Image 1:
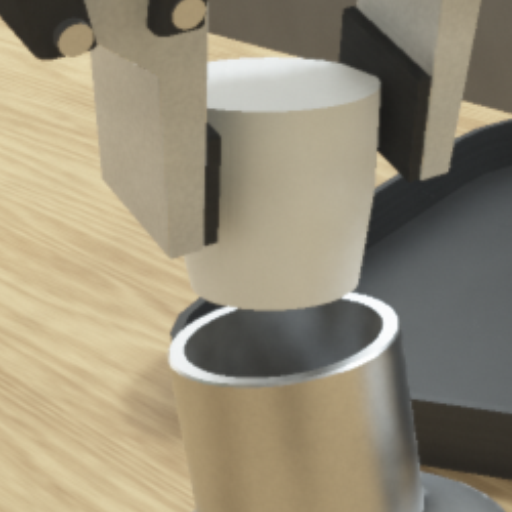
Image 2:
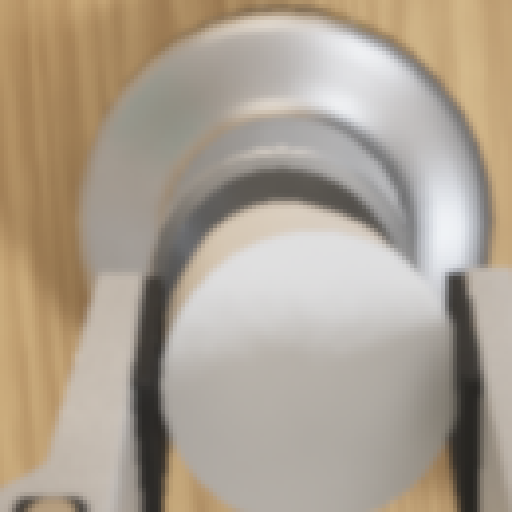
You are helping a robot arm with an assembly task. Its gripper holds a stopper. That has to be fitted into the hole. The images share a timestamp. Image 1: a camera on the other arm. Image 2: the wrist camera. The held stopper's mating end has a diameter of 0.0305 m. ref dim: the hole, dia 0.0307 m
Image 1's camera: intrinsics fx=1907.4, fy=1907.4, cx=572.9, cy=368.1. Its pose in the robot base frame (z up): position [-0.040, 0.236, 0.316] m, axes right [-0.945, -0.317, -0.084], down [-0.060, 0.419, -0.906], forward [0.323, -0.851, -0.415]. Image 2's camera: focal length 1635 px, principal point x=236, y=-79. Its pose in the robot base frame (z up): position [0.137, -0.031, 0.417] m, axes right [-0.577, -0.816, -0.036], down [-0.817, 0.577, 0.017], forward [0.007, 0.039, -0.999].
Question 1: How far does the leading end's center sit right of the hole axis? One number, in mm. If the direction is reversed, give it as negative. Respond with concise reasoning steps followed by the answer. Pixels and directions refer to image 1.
Leading end at x=275, y=281, hole at x=284, y=335
Gap along the axis ≈ 8.9 mm
Pushed straight in, it lands at x=283, y=335
Its miss has a component of 0.2 px left
Scale that way ≈ 6.61 px/mm
Offset = 0.2 / 6.61 = 0.0 mm
So: 0.0
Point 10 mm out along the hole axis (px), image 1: x=274, y=274
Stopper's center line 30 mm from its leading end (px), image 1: x=268, y=86
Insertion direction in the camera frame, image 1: [0.08, 0.91, 0.41]
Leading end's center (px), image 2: x=282, y=300
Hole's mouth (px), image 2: x=282, y=284
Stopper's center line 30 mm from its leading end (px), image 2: x=312, y=379
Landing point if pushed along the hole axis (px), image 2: x=282, y=283
